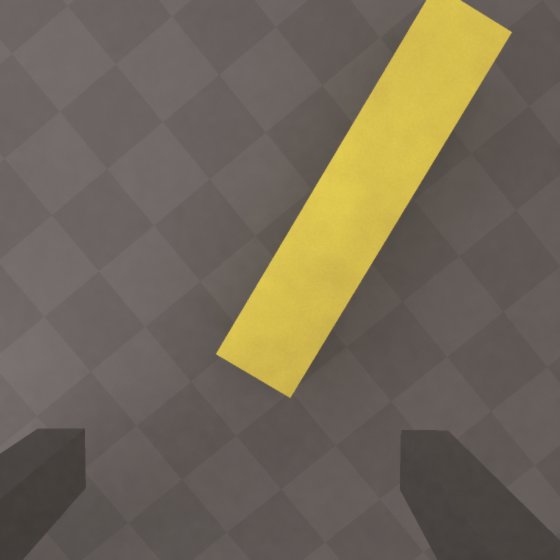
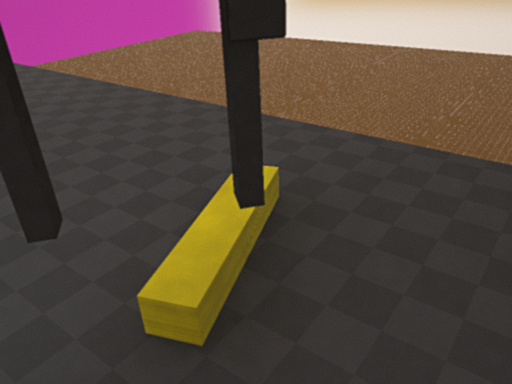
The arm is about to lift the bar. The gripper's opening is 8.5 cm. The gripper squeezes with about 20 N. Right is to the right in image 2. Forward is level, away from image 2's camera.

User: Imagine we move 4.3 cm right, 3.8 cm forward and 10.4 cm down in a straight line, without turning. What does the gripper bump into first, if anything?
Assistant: The bar
